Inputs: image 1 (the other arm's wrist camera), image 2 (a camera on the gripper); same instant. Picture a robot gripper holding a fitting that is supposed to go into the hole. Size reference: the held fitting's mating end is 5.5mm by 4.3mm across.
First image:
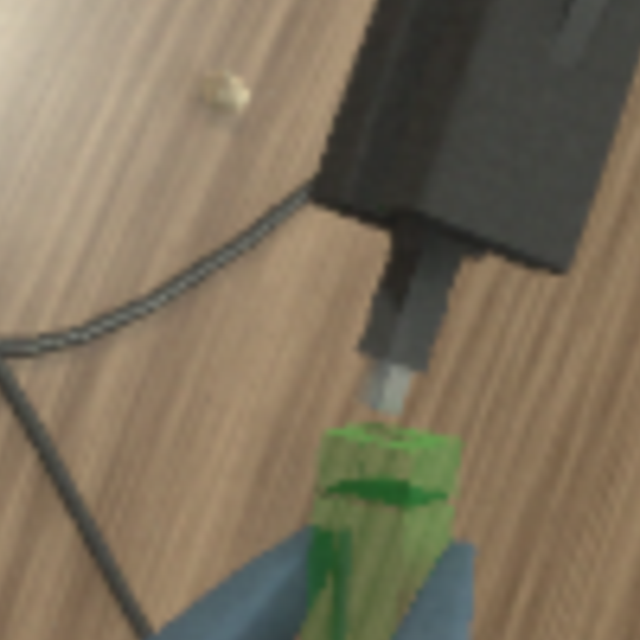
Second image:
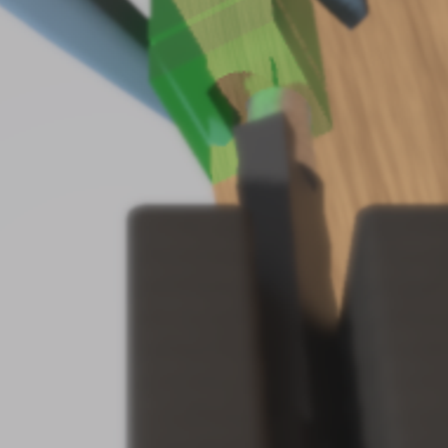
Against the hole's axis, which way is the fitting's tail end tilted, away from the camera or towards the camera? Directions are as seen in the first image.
Away
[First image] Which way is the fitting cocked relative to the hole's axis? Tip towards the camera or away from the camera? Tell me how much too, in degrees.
8 degrees towards
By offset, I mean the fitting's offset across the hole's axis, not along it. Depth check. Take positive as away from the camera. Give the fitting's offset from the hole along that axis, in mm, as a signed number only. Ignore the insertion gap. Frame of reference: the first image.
+2
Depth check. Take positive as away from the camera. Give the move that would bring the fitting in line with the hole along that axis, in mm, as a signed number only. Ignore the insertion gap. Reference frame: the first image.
-2
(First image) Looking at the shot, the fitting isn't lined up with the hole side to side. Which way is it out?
Left
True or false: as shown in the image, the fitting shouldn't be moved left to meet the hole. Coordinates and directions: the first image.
True
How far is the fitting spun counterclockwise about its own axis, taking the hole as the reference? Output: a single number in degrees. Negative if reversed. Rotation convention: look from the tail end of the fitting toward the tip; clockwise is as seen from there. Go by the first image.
-3
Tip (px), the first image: (376, 409)
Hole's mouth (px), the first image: (392, 435)
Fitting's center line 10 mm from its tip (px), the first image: (405, 319)
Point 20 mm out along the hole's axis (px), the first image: (416, 246)
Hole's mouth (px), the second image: (241, 105)
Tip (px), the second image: (275, 112)
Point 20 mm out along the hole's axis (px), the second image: (252, 246)
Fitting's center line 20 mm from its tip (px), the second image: (292, 304)
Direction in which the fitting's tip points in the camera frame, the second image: [0.00, -0.78, 0.62]
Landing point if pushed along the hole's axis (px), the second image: (273, 97)
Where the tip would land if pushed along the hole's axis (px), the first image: (374, 431)
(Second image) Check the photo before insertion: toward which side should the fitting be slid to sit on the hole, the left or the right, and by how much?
The left, 3 mm
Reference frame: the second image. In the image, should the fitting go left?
Yes
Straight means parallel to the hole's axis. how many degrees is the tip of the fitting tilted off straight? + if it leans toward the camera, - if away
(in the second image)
+13°
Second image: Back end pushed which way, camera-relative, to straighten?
Toward the camera.
